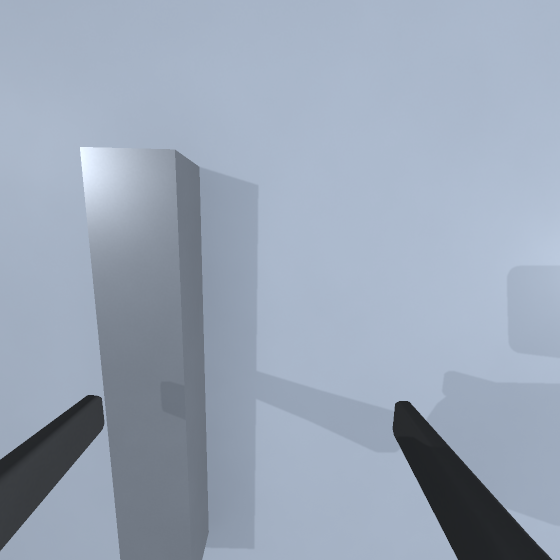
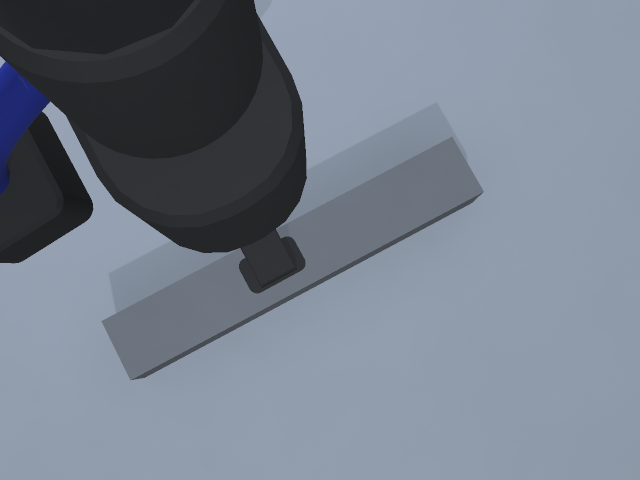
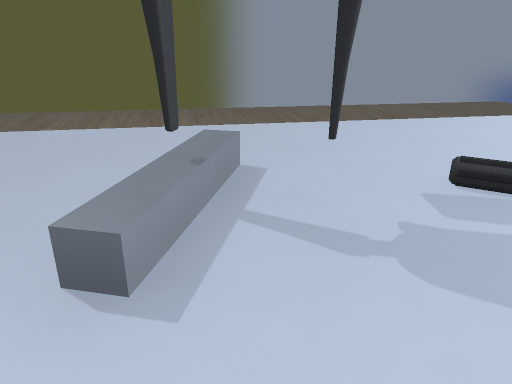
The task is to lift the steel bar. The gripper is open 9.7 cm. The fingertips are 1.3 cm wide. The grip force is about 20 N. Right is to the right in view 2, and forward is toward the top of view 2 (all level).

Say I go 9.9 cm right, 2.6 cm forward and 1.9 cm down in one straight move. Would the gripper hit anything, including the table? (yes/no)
no
